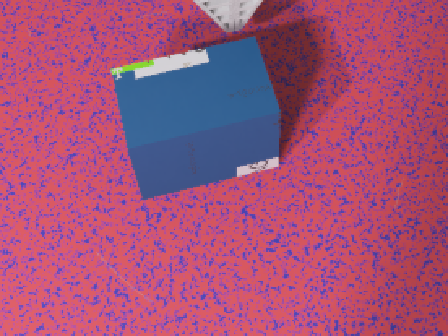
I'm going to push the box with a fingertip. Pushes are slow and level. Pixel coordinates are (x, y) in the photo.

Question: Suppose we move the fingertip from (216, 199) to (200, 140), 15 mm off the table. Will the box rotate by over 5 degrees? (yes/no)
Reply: no
